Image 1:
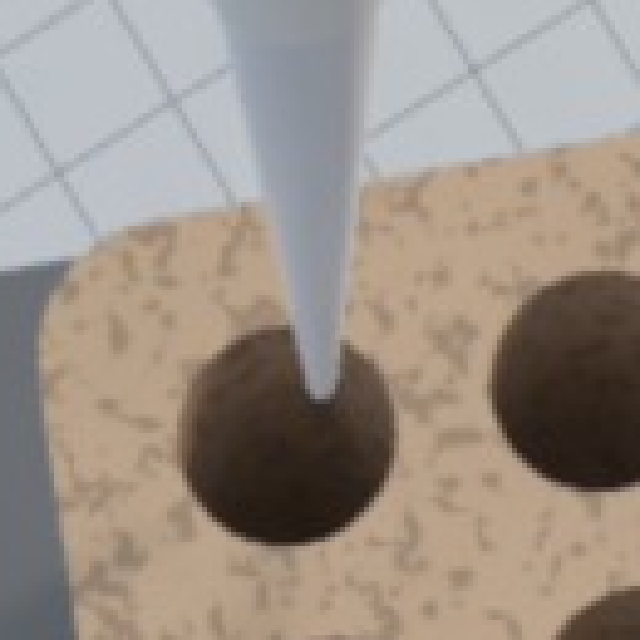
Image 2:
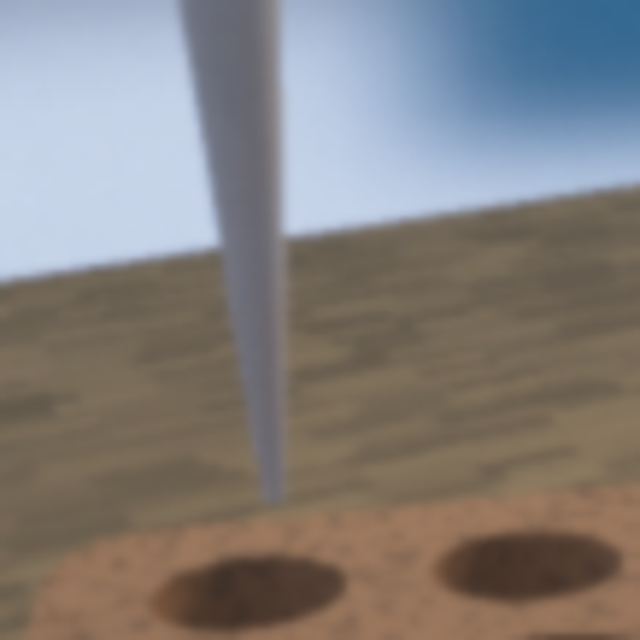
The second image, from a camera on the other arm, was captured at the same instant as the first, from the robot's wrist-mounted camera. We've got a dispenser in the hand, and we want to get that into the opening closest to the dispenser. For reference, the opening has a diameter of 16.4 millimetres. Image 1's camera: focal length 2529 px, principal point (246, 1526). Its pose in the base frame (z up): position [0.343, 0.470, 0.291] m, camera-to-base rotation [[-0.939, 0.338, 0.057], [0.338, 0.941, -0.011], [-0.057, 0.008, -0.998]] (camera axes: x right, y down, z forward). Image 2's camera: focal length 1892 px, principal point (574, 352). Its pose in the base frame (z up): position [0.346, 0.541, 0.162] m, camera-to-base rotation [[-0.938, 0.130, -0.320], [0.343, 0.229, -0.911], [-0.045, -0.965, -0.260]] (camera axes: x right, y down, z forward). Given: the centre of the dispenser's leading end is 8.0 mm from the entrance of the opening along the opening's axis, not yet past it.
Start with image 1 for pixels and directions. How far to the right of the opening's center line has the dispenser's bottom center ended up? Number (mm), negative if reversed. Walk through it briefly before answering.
Bottom at (321, 385), opening at (286, 436)
Gap along the axis ≈ 8.0 mm
Pushed straight in, it lands at (324, 433)
Its miss has a component of 38.1 px right
Scale that way ≈ 13.54 px/mm
Offset = 38.1 / 13.54 = 2.8 mm
So: 2.8
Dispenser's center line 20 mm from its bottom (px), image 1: (314, 246)
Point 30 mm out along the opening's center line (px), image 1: (266, 233)
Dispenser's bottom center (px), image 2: (274, 499)
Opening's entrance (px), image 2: (248, 591)
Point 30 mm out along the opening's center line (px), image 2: (214, 238)
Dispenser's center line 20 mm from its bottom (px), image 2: (253, 261)
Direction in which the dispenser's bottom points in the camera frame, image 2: [0.04, 0.96, 0.26]
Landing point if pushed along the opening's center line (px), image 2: (282, 589)
